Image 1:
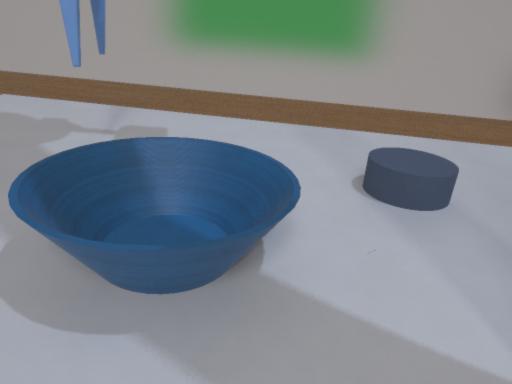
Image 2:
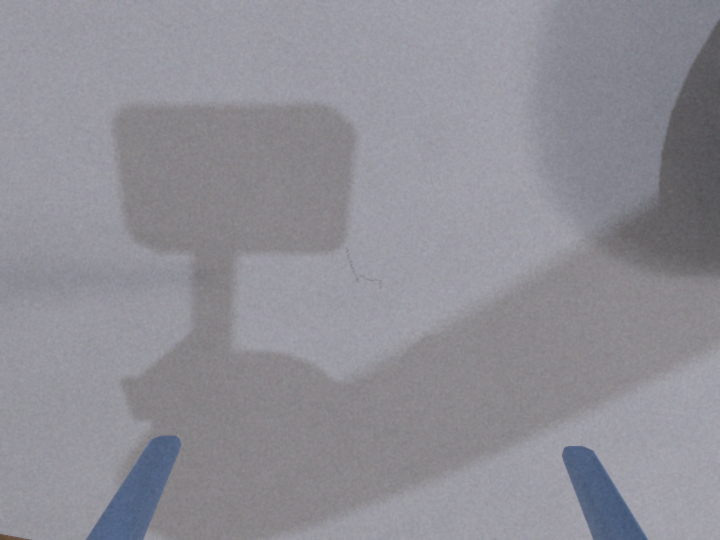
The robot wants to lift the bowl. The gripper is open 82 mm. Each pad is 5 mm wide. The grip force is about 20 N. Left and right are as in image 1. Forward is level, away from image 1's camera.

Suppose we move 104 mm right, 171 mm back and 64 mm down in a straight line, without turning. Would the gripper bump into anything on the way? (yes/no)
yes
